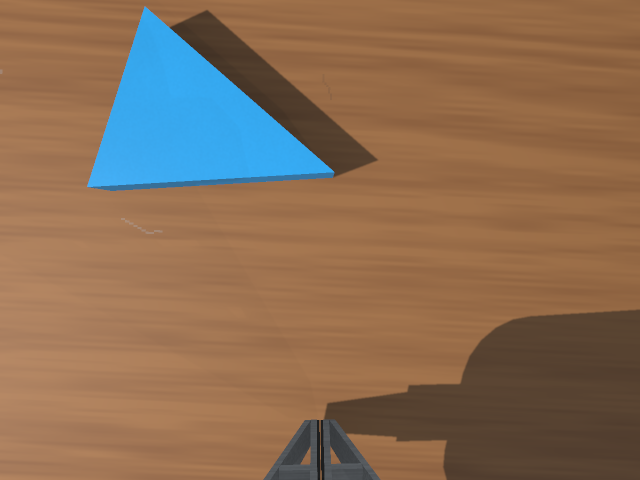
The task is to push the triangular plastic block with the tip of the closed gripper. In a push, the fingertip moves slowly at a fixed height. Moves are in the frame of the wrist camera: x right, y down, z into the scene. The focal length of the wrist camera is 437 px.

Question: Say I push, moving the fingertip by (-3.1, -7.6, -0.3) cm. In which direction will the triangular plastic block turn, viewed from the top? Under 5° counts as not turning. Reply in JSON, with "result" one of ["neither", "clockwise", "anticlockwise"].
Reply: {"result": "neither"}
